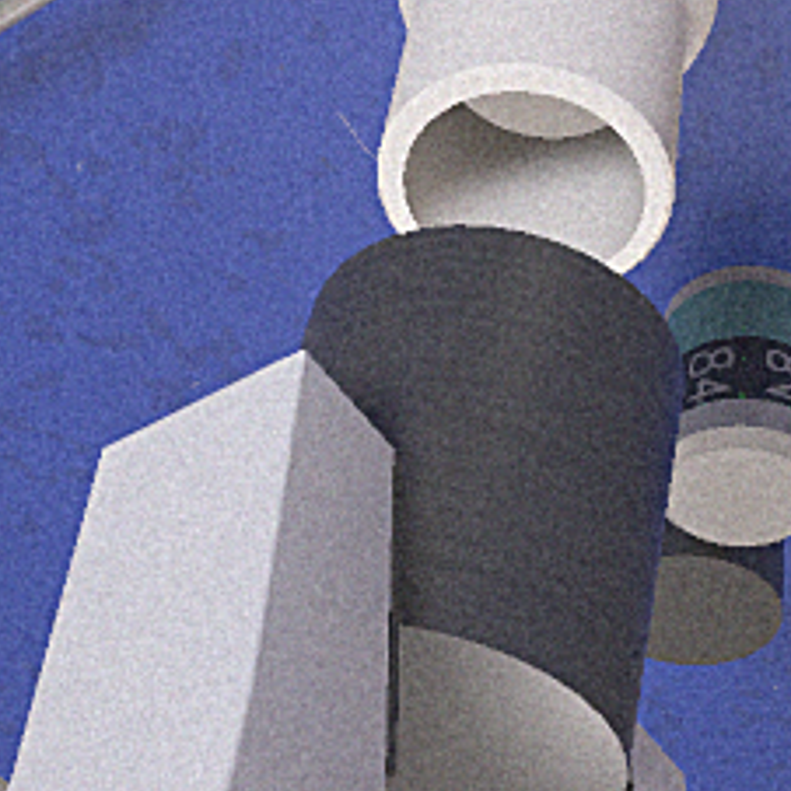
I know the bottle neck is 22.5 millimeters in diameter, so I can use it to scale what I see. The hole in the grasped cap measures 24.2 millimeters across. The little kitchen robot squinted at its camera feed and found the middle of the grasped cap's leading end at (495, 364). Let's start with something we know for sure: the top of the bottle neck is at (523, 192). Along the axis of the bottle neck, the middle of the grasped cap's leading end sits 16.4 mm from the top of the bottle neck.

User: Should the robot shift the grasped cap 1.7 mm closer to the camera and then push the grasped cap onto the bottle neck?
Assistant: No. Swing the grasped cap's tail end 3° right and 2° closer to the camera, pivoting on its leading end. Then make that move, and guide it straight on.
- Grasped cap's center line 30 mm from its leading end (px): (412, 725)
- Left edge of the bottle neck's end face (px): (382, 170)
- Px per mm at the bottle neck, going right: 13.2
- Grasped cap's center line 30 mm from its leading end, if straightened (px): (438, 720)
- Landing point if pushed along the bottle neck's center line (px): (519, 209)
